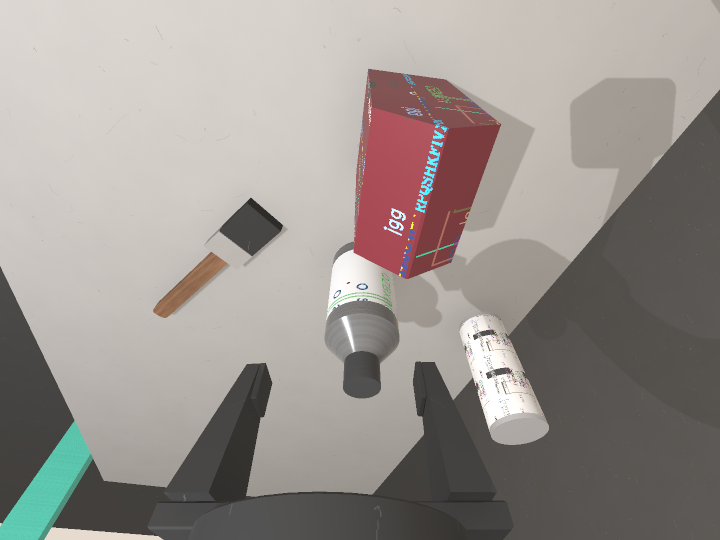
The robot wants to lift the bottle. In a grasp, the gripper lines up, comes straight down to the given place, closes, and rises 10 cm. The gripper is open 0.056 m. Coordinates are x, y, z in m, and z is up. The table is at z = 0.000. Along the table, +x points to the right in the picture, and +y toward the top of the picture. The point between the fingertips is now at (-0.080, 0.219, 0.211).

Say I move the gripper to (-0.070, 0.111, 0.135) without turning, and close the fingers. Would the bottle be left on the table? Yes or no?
No

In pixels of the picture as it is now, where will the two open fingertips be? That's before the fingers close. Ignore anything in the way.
(327, 371) and (400, 370)

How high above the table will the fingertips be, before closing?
0.135 m

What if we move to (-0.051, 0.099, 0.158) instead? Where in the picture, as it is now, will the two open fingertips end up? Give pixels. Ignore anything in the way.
(352, 408) and (428, 407)

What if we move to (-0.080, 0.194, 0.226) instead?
(271, 444) and (412, 443)

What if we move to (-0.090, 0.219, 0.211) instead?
(243, 372) and (387, 371)

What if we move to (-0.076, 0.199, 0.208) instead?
(288, 394) and (418, 393)

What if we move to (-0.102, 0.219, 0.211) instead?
(212, 372) and (356, 371)

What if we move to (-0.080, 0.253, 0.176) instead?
(274, 249) and (411, 247)

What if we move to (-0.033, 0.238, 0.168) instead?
(386, 267) and (510, 265)

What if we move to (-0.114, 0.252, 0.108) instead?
(239, 183) and (337, 181)
